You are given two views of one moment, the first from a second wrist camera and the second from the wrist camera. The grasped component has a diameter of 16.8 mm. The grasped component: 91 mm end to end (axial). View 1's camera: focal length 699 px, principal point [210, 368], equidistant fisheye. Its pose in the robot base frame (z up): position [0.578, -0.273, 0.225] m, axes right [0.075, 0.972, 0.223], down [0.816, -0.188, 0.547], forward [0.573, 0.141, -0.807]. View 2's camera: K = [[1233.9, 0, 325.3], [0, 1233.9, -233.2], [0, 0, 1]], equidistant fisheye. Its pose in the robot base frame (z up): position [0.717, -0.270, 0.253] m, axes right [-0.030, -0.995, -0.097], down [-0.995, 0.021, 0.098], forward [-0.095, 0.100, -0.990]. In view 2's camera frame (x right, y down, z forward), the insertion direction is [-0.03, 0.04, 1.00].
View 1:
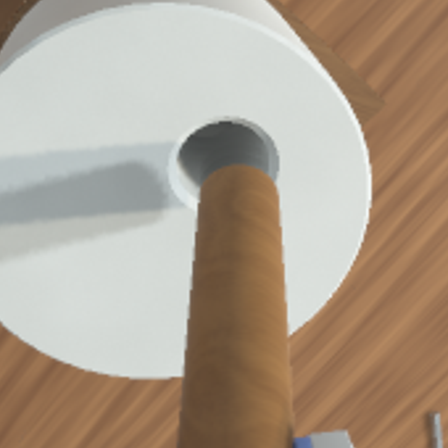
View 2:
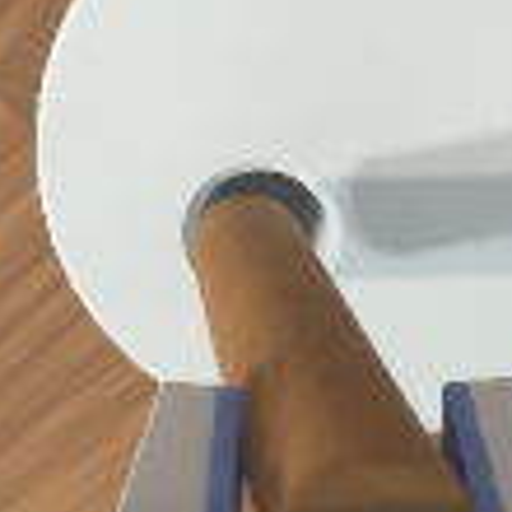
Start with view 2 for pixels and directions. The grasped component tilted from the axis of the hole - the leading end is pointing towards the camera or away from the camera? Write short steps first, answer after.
Leading end at [247, 249]
50 mm back along its center line: [298, 372]
If it were straight, that would be at [234, 402]
The difference has a component of 32.1 px towards the camera
At about 7.99 px/mm, that's 32.1 / 7.99 = 4.0 mm
Its tail end leans asin(4.0 / 50) = 5° that way, so its leading end points away from the camera
So: Away
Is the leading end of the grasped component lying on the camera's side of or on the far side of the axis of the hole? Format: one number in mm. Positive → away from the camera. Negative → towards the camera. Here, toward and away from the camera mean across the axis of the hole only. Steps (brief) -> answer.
View 2: leading end at [247, 249], hole at [261, 236]
View 1: leading end at [238, 199], hole at [224, 168]
Let g be the gap along the axis, d the offset away from view 2's camera, and s the offset to the right in view 2
s ≈ -1.9 mm
In view 2 it looks 2.0 mm out along the axis: 0.33 g + 0.94 d + 0.01 s = 2.0
In view 1 it looks 7.1 mm out along the axis: 0.45 g - 0.85 d - 0.26 s = 7.1
Solving: g = 11.3 mm, d = -1.8 mm
So: -1.8
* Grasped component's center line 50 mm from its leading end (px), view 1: [237, 374]
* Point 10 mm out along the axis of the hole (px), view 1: [229, 188]
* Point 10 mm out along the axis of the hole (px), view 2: [260, 258]
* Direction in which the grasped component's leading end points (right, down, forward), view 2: [-0.17, 0.11, 0.98]
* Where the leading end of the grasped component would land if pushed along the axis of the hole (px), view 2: [250, 224]
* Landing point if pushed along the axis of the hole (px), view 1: [232, 175]
